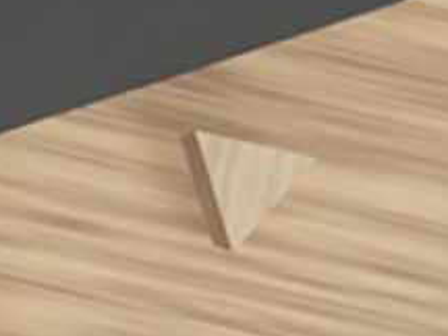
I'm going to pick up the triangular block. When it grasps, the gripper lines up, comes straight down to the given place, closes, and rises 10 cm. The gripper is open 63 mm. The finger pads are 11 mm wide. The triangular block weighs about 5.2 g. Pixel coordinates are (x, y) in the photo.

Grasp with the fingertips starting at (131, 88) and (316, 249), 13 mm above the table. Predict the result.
It's held firmly, and lifts cleanly.
